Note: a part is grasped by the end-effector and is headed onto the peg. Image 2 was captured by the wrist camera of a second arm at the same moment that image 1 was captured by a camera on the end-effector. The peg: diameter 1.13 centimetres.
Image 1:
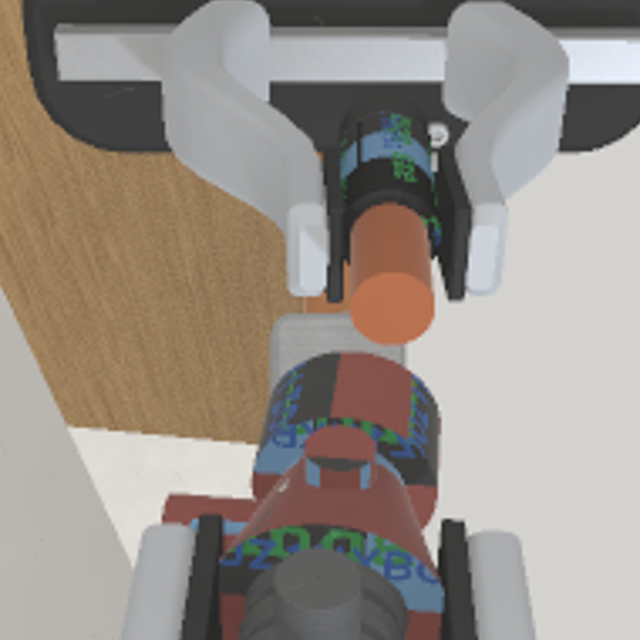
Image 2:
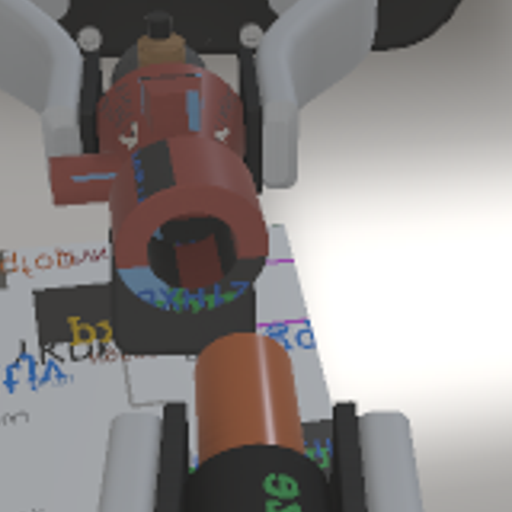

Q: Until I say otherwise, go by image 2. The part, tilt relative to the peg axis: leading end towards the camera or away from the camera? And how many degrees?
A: 2° away
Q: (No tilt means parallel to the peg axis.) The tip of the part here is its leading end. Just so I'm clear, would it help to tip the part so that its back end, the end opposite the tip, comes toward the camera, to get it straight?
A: No
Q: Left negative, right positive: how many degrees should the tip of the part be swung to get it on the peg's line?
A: -5°
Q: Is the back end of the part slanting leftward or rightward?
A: It slants leftward.
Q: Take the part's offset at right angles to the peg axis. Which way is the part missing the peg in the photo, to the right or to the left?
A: It's missing it to the left.
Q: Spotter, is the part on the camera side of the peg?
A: Yes
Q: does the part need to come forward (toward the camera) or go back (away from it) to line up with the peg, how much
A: back, 1.0 mm
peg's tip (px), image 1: (392, 309)
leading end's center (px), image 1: (353, 421)
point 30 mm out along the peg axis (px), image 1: (399, 449)
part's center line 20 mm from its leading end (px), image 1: (336, 540)
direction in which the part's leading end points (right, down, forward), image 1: [0.09, -0.62, 0.78]
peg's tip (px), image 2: (243, 371)
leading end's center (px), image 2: (193, 251)
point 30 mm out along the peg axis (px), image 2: (229, 230)
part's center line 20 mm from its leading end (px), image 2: (177, 171)
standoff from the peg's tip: 24.0 mm
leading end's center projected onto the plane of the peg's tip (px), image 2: (198, 368)
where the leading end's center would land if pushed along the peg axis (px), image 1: (353, 313)
